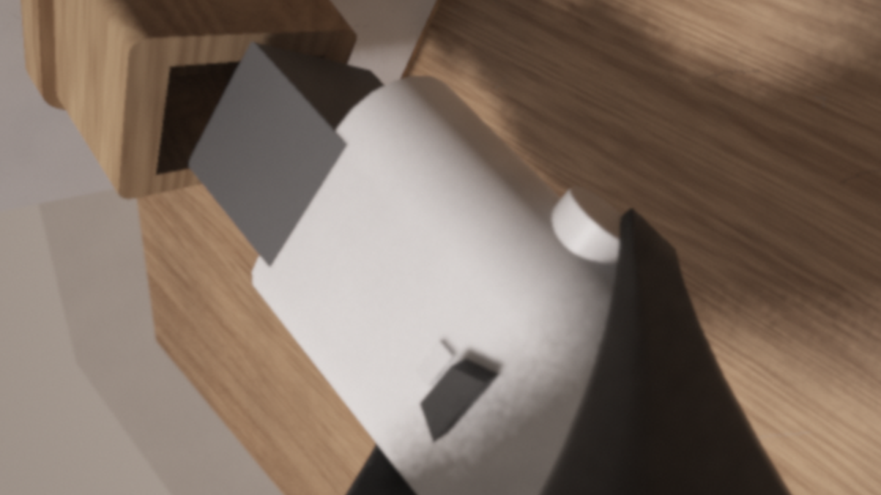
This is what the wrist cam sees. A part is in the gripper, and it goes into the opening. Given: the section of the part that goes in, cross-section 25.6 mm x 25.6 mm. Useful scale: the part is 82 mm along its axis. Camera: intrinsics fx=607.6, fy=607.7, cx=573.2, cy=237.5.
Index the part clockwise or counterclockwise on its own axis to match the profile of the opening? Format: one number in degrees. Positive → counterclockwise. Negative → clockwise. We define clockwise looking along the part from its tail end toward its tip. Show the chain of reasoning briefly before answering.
Across its tip, its midline runs from (252, 161) to (312, 56)
Matched to the opening, that would run from (272, 159) to (292, 54)
So it's rolled about 19° clockwise
Answer: 19
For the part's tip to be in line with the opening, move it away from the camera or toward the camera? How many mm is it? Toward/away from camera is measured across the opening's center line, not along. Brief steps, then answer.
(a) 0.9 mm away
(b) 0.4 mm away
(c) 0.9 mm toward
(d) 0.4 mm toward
Tip at (281, 110), opening at (241, 114)
Gap along the axis ≈ 2.5 mm
Pushed straight in, it lands at (274, 100)
Its miss has a component of 3.2 px away from the camera
Scale that way ≈ 3.54 px/mm
Offset = 3.2 / 3.54 = 0.9 mm
Answer: c
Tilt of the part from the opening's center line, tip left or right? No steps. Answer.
left
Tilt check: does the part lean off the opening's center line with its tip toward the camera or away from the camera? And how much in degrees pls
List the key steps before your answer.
Tip at (281, 110)
50 mm back along its center line: (456, 308)
If it were straight, that would be at (438, 329)
The difference has a component of 5.5 px toward the camera
At about 1.27 px/mm, that's 5.5 / 1.27 = 4.3 mm
Its tail end leans asin(4.3 / 50) = 5° that way, so its tip points away from the camera
Answer: away, 5 degrees
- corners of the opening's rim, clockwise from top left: (169, 66), (325, 54), (293, 148), (155, 175)
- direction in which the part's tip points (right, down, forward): [-0.68, -0.69, 0.24]
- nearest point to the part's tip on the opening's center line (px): (248, 124)
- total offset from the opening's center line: 6.1 mm
